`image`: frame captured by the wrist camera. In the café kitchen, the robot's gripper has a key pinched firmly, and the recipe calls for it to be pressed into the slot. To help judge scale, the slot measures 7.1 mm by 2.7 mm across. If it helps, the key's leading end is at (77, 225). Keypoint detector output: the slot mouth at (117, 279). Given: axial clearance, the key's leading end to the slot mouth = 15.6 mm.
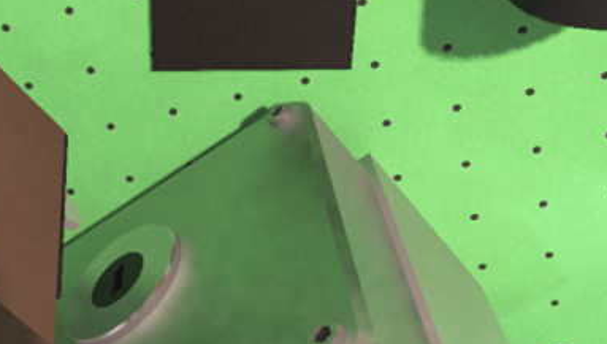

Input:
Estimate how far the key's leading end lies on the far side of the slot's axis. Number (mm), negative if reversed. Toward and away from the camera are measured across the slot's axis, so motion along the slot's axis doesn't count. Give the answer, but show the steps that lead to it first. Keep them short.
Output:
Leading end at (77, 225), slot at (117, 279)
Gap along the axis ≈ 15.6 mm
Pushed straight in, it lands at (137, 283)
Its miss has a component of 17.6 px towards the camera
Scale that way ≈ 2.67 px/mm
Offset = 17.6 / 2.67 = 6.6 mm
=> -6.6
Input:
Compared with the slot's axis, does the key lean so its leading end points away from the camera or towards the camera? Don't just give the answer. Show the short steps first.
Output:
If it were straight, the key would be seen about 67° from end-on
It's seen about 76° from end-on
Its tail end leans 76 - 67 = 9° away from the camera, so its leading end points towards the camera
=> towards
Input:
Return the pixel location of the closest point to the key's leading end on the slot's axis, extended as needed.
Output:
(59, 223)
